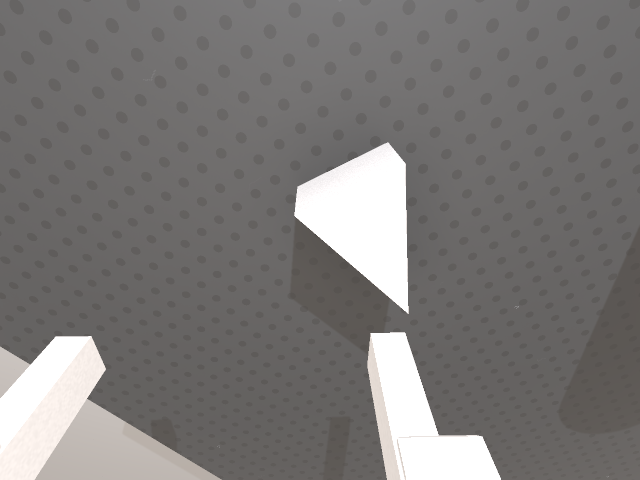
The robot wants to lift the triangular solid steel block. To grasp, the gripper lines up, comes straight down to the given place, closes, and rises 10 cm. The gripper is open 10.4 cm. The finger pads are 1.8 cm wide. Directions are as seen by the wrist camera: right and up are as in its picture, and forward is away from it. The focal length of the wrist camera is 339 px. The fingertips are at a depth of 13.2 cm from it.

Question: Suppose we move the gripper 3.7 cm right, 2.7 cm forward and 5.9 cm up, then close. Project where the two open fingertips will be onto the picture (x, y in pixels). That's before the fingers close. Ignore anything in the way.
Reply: (216, 206) and (438, 205)

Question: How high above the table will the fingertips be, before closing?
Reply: 1.5 cm

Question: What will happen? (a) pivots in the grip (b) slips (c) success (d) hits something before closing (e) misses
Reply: c
